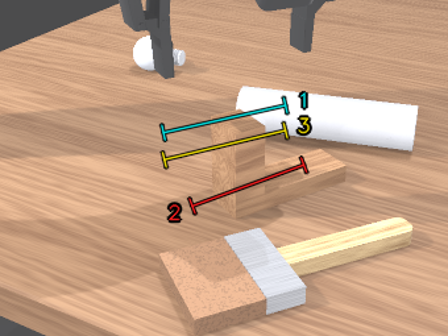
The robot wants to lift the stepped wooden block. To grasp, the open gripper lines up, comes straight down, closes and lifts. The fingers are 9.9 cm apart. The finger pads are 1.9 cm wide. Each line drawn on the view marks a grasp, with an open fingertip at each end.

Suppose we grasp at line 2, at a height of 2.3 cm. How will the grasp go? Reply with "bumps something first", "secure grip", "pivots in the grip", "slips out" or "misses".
secure grip
